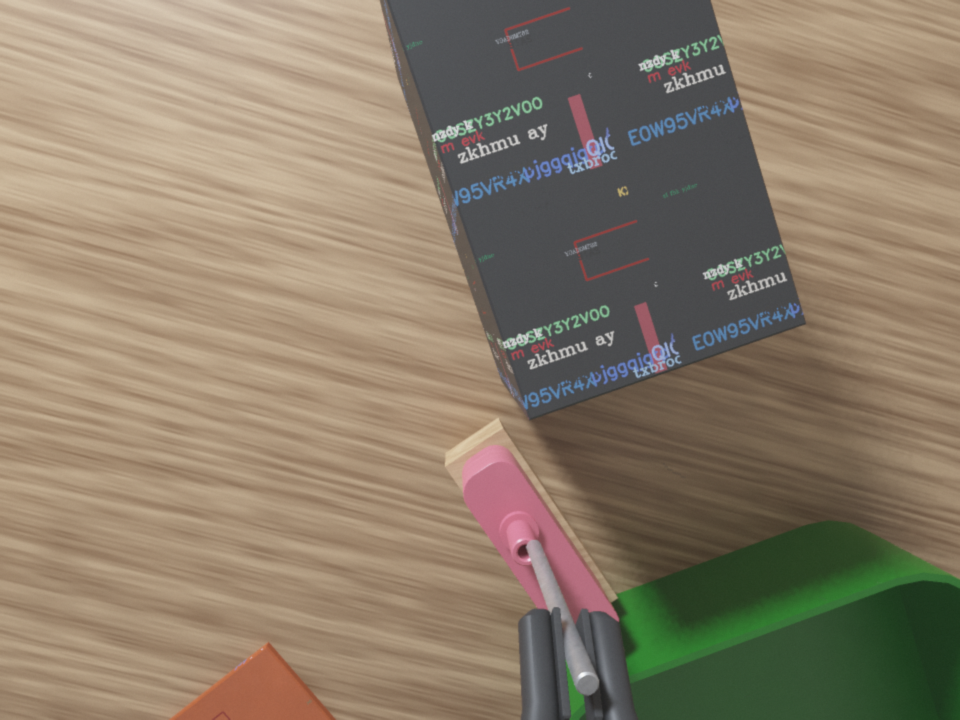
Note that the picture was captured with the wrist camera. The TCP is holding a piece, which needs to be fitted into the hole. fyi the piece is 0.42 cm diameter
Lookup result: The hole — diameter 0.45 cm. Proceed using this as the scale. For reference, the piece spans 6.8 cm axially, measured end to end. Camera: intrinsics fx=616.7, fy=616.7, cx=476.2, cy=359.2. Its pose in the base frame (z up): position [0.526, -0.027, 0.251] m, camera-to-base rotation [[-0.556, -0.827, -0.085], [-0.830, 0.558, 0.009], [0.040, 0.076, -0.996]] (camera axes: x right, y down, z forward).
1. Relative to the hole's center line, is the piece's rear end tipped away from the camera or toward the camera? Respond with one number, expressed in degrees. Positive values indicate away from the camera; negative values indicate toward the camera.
-1

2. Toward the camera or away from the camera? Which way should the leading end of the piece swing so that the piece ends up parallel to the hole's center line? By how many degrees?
Toward, 1°

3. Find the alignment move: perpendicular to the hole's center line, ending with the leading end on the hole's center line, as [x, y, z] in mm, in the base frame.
[-1.4, 3.3, 0.0]

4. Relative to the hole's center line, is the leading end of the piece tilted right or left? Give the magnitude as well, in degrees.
Left, 1°

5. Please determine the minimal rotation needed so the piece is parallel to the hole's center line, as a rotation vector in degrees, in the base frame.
[-1, -1, 0]

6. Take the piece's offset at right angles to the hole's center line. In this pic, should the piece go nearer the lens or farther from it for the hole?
Farther

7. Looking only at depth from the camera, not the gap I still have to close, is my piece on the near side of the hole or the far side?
It's on the near side.

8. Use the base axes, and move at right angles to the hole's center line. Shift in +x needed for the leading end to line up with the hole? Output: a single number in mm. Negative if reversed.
-1.4

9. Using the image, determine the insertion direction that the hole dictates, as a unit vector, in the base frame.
[0.00, 0.00, -1.00]
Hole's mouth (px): (525, 552)
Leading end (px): (533, 546)
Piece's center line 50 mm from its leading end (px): (567, 634)
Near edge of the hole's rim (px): (523, 545)
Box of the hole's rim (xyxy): [517, 545, 533, 560]
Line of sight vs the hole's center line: 23°
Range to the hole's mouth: 18.7 cm
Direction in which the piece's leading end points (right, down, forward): [-0.04, -0.05, 1.00]
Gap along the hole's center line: 3.1 mm
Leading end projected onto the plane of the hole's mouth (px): (532, 542)
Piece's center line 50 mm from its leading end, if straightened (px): (566, 640)
